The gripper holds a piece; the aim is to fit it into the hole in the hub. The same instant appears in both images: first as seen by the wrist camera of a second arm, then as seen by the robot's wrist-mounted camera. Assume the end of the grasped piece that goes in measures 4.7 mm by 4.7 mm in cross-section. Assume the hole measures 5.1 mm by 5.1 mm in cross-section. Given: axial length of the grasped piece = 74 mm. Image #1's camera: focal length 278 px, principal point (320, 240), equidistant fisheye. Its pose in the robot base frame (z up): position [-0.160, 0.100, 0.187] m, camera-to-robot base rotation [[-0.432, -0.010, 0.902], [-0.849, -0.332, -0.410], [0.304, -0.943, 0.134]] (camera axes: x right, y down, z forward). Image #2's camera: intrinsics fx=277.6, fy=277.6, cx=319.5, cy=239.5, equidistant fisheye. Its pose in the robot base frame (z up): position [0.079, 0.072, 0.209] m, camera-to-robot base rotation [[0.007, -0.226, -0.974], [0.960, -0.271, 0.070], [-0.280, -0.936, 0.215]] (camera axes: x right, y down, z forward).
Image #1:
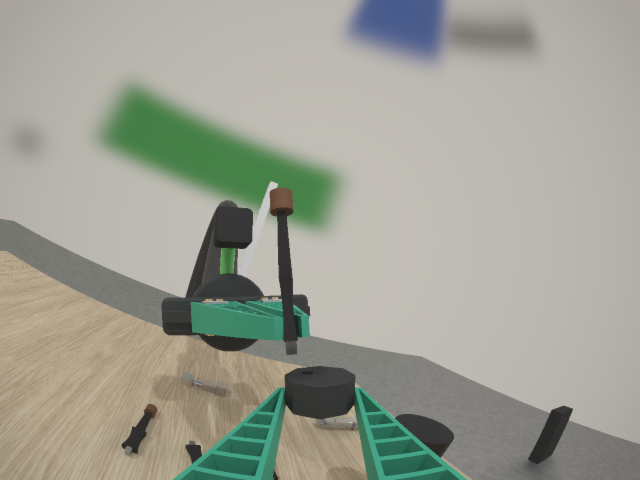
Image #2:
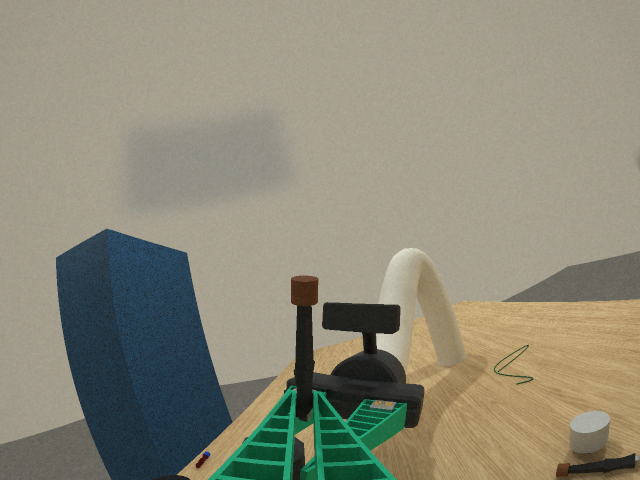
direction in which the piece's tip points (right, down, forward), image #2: [-0.02, 1.00, 0.09]
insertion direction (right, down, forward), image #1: [0.00, 0.98, -0.18]
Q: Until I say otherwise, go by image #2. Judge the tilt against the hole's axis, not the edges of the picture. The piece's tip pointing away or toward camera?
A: away
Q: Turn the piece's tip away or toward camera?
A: toward
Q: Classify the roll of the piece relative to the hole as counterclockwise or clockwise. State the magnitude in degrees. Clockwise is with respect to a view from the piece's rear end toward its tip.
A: Hard to tell from this view: somewhere between 8.0° clockwise and 32.0° counterclockwise. I'd look again from closer, or from another side.
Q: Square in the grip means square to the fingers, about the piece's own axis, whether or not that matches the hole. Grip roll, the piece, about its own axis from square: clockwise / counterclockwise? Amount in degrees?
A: Can't tell exactly from this view: probably between 36.0° clockwise and 4.0° counterclockwise. I'd look again from closer, or from another side.
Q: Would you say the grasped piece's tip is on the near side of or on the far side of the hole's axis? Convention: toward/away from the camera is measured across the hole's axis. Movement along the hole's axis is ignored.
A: far side
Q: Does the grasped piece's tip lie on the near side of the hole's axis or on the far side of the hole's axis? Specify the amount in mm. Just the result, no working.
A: far side, 12.7 mm
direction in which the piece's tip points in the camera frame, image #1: [0.10, 0.95, -0.29]
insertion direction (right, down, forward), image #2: [0.02, 1.00, -0.06]
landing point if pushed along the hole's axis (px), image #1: (292, 385)
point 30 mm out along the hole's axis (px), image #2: (272, 406)
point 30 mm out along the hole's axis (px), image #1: (307, 313)
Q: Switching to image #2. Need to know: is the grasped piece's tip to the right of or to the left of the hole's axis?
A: right
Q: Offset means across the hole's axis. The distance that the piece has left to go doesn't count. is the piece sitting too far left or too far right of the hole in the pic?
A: too far right
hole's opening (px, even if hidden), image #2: (277, 455)
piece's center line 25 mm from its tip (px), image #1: (287, 296)
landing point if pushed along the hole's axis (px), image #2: (306, 439)
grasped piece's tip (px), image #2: (305, 418)
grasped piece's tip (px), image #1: (292, 354)
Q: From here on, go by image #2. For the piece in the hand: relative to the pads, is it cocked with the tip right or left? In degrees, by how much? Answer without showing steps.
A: right, 1.1°
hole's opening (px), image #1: (307, 372)
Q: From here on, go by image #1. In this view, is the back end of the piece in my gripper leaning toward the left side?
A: Yes
